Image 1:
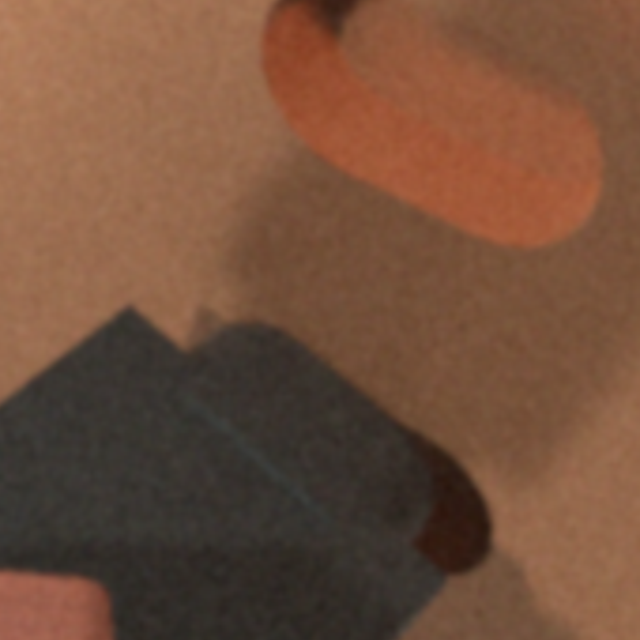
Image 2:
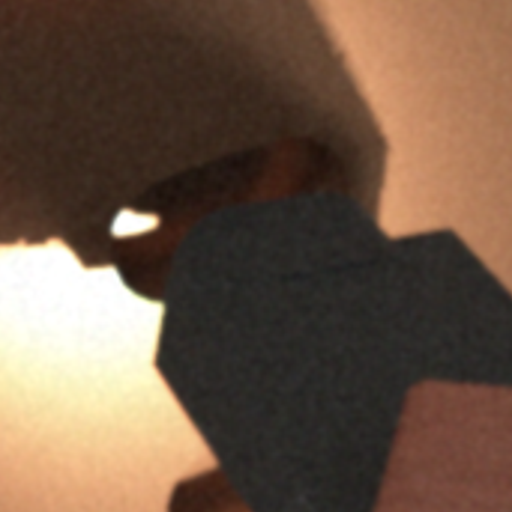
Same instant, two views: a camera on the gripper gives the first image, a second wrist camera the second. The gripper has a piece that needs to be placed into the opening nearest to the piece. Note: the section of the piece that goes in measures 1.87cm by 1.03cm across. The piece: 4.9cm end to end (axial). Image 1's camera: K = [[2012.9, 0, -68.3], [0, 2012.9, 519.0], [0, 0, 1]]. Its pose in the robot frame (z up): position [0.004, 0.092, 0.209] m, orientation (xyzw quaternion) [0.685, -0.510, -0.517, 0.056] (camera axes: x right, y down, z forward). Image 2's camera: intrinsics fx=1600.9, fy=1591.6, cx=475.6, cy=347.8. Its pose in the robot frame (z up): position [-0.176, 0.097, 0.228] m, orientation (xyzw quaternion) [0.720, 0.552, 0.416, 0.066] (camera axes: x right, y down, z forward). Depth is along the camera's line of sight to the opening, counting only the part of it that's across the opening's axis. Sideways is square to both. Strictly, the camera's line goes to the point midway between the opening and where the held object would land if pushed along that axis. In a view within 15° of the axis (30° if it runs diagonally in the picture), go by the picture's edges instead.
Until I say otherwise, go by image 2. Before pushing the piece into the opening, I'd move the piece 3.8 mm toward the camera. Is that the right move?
No. Tilt the piece's back end 6° toward the camera, pivoting on its tip. Turn it 15° counterclockwise, as seen from its back end. Then make that move, and slide it straight in.

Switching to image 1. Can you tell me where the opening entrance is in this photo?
[351, 467]

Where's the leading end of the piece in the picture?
[318, 426]

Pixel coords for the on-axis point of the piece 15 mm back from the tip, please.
[180, 549]

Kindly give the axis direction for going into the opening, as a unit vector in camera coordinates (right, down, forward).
[0.65, -0.60, 0.46]

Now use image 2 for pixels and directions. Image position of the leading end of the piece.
[268, 246]

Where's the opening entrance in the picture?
[233, 221]

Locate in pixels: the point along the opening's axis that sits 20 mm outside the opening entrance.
[349, 357]

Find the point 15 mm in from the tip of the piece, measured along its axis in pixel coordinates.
[358, 358]

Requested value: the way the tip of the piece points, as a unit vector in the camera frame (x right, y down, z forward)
[-0.54, -0.63, 0.56]

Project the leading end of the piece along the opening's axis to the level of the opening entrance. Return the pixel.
[264, 241]

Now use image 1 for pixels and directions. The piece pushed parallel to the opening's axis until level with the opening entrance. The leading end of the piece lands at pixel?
[325, 419]
